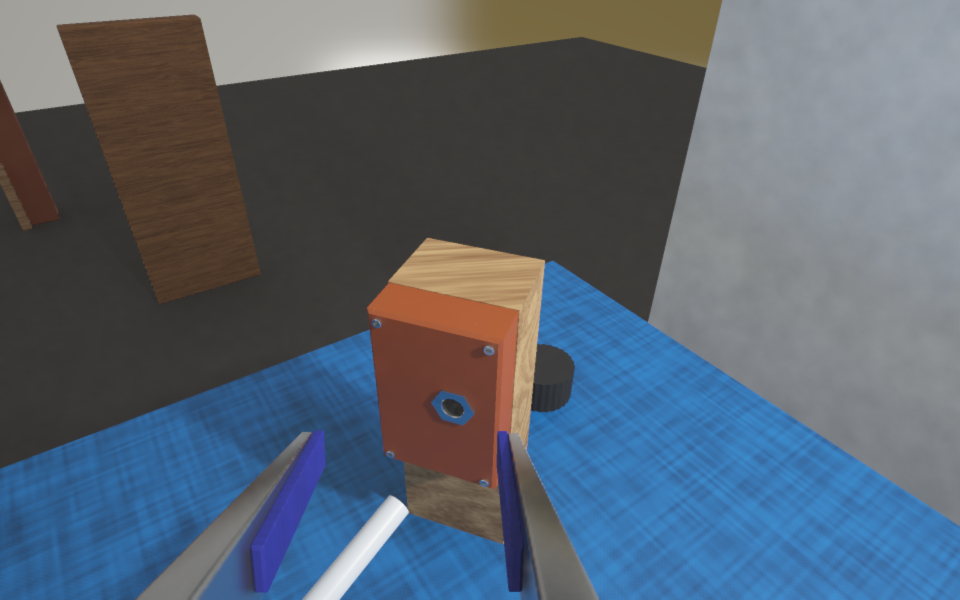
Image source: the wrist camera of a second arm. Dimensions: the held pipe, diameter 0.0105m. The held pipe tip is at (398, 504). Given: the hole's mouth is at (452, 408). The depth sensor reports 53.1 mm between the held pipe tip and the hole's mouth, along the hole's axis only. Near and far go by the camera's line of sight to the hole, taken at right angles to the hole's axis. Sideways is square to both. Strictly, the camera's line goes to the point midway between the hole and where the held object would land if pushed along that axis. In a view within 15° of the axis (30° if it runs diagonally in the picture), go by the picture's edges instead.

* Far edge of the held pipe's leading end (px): (397, 507)
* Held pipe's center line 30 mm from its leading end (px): (346, 568)
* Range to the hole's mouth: 27.6 cm
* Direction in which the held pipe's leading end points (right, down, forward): [0.58, -0.61, 0.54]
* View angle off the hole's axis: 50°
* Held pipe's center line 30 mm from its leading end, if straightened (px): (362, 571)
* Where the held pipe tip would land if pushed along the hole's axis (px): (448, 414)
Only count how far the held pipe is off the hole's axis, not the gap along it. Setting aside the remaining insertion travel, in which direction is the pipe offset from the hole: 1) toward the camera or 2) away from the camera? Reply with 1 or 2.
2
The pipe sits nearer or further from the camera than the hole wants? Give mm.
Further, 5.1 mm.
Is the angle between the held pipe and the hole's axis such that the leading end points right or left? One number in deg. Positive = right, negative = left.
11
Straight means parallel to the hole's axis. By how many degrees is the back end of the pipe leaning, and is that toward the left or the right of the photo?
11°, toward the left.
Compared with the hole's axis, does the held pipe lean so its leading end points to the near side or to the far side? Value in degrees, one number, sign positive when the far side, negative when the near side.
-17
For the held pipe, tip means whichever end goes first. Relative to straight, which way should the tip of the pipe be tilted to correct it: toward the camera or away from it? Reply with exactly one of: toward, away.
away
